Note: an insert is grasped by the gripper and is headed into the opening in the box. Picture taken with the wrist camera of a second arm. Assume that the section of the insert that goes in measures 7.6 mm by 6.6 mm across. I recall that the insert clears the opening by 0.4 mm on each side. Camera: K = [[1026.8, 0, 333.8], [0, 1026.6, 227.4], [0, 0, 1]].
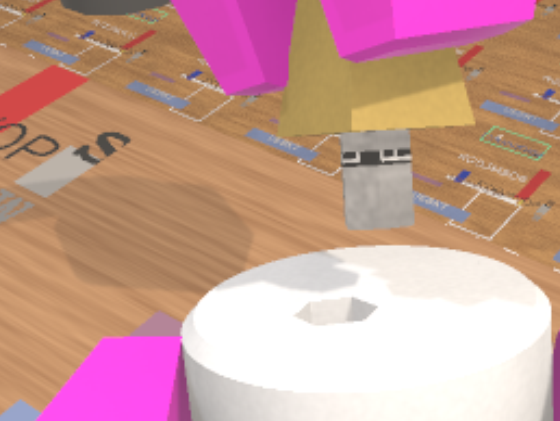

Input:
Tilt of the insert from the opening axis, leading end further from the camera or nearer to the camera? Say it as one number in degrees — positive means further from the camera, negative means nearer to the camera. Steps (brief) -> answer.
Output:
If it were straight, the insert would be seen about 73° from end-on
It's seen about 85° from end-on
Its tail end leans 85 - 73 = 12° further from the camera, so its leading end points nearer to the camera
Answer: -12
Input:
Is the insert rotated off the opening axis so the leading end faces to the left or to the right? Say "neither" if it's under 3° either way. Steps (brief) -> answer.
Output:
Leading end at (379, 226)
10 mm back along its center line: (373, 124)
If it were straight, that would be at (372, 126)
The difference has a component of 1.4 px to the right
At about 10.38 px/mm, that's 1.4 / 10.38 = 0.1 mm
Its tail end leans asin(0.1 / 10) = 1° that way, so its leading end points to the left
Answer: neither
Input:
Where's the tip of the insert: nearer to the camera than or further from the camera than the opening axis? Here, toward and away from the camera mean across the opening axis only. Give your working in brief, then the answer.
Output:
Leading end at (379, 226), opening at (335, 308)
Gap along the axis ≈ 7.0 mm
Pushed straight in, it lands at (383, 292)
Its miss has a component of 11.7 px further from the camera
Scale that way ≈ 3.6 px/mm
Offset = 11.7 / 3.6 = 3.2 mm
Answer: further
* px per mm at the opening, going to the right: 10.3
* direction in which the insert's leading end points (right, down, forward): [0.06, 0.99, 0.08]
